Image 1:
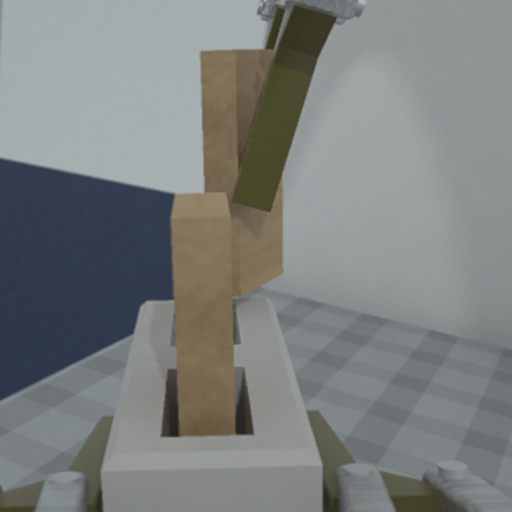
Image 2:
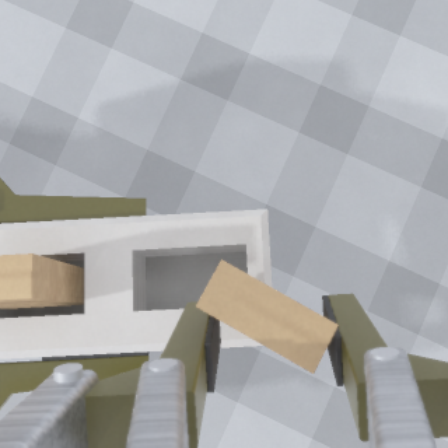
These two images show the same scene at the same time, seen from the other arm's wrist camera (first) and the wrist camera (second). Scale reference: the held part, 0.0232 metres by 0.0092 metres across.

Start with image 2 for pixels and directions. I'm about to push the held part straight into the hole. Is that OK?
No. Twist the held part 32 degrees counterclockwise, as seen from its tail end. Shift the held part 19.5 mm left and 9.8 mm toward the top of the picture. Then guide it straight in.

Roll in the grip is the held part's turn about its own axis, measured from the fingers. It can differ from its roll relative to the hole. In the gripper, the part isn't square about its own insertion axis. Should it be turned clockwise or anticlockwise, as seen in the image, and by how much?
anticlockwise, 32°

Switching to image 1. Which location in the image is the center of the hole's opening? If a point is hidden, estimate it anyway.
x=205, y=323

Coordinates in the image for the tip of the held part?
x=246, y=282

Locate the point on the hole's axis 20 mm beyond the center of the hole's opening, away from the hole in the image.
x=202, y=238

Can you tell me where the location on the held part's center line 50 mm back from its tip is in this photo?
x=242, y=80

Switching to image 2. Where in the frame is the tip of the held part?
x=268, y=317

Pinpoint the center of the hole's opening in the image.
x=190, y=277

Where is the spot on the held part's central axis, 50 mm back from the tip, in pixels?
x=266, y=316

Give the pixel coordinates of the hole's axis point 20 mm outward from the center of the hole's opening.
x=181, y=272

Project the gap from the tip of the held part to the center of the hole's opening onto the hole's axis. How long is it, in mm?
4.0 mm

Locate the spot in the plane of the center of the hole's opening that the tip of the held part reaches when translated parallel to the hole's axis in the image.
x=268, y=317

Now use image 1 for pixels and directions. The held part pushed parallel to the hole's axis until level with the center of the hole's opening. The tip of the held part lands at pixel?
x=246, y=297

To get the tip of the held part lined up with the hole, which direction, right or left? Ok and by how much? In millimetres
left, 10.3 mm
